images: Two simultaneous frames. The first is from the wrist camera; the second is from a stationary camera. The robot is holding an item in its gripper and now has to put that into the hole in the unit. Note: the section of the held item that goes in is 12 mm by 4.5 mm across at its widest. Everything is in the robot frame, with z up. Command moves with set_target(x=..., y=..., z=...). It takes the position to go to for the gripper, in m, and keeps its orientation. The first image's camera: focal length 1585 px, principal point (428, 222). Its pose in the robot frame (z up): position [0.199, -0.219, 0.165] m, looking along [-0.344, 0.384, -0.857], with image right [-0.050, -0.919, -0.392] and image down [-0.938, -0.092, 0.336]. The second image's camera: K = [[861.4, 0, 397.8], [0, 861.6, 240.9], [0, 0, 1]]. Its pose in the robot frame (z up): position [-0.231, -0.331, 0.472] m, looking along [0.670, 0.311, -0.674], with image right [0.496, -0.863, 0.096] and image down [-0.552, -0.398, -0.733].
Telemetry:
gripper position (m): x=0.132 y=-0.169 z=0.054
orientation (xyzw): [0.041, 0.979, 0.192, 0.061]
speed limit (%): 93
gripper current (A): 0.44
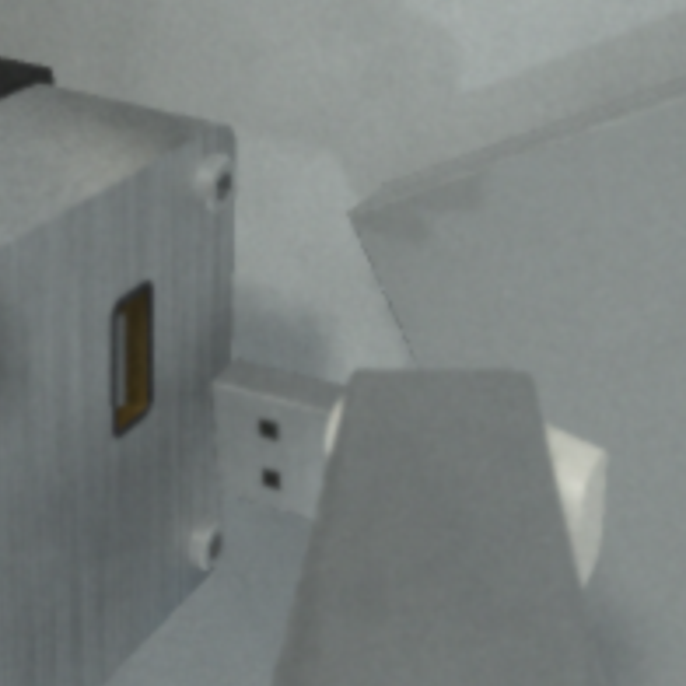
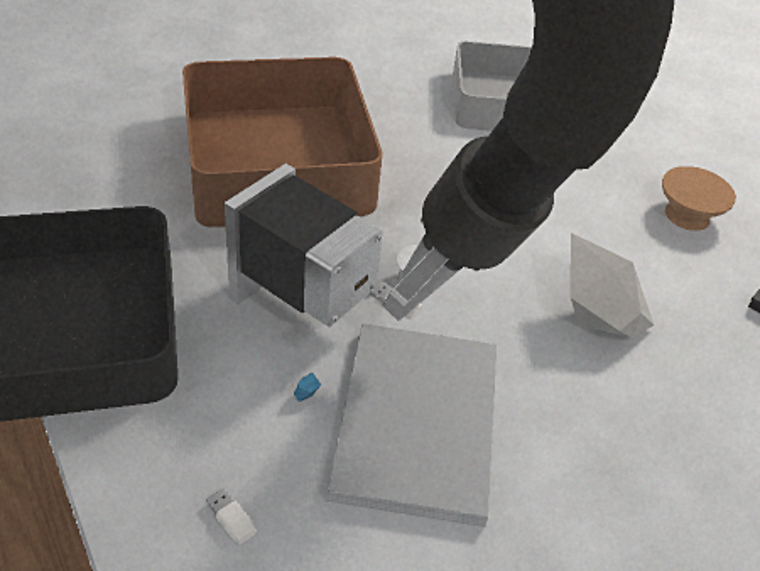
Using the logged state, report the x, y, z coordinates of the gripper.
x=0.132 y=-0.169 z=0.054

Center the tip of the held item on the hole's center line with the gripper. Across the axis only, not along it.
set_target(x=0.133, y=-0.169, z=0.049)

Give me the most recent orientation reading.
[0.041, 0.979, 0.192, 0.061]
